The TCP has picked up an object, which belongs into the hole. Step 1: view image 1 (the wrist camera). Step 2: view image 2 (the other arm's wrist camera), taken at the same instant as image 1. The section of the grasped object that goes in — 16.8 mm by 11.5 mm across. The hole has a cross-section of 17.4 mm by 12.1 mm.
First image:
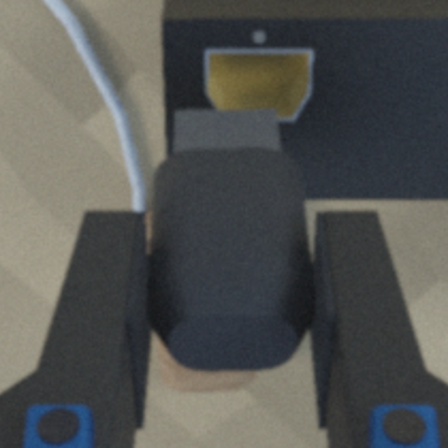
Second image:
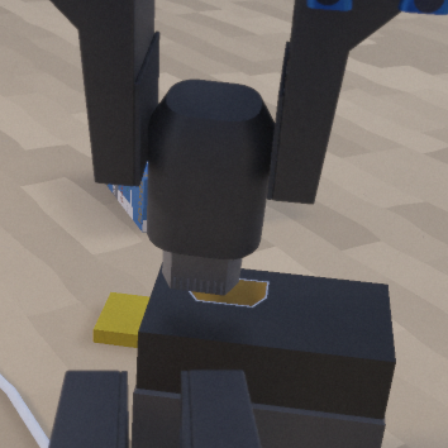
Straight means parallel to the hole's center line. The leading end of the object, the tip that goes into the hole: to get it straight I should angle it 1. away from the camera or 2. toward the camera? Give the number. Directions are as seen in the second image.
2
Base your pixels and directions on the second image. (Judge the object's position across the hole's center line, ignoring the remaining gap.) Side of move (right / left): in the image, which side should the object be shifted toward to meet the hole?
Right
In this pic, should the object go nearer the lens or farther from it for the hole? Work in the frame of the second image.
Farther
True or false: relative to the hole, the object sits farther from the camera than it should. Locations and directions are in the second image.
False
